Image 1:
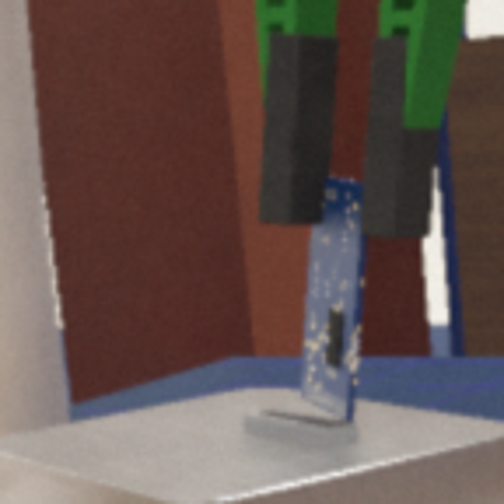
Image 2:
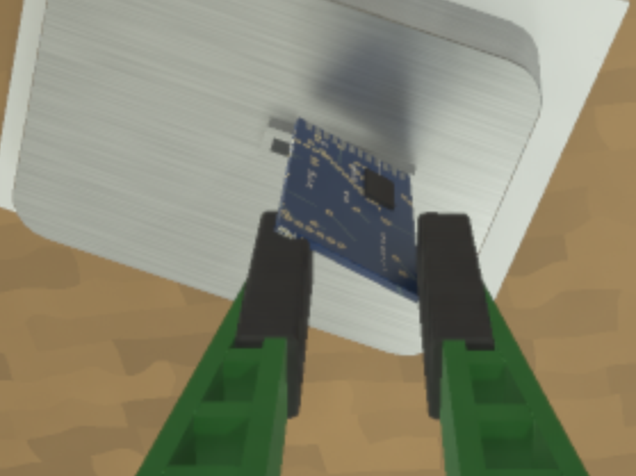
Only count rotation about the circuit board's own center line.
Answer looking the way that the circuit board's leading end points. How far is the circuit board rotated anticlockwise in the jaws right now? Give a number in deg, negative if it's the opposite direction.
-30

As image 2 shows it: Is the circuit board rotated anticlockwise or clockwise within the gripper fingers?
clockwise

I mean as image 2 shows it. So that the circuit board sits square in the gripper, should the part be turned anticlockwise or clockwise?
anticlockwise

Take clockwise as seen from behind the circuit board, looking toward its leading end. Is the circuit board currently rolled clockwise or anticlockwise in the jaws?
clockwise
